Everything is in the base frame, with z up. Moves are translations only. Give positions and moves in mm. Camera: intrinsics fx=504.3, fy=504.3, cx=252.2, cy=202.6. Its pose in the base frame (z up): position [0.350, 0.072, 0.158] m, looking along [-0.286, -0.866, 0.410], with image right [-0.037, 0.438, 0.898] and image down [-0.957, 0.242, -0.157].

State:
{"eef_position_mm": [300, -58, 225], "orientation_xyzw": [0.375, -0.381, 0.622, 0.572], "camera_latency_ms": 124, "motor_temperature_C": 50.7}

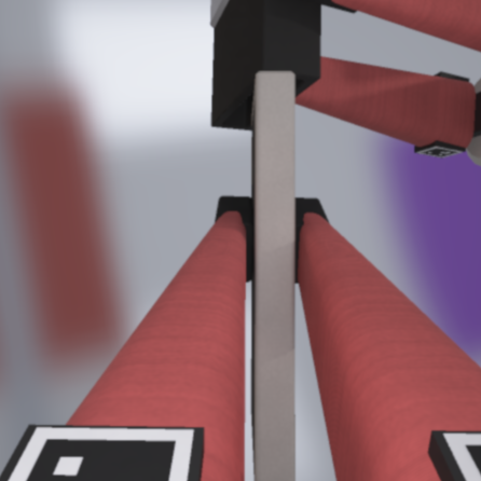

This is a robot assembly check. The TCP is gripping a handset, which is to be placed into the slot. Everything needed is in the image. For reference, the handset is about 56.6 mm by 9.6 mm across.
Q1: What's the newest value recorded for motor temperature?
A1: 50.7 C

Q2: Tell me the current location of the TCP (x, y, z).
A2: [300, -58, 225]

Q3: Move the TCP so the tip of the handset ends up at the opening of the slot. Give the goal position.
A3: [296, -74, 228]
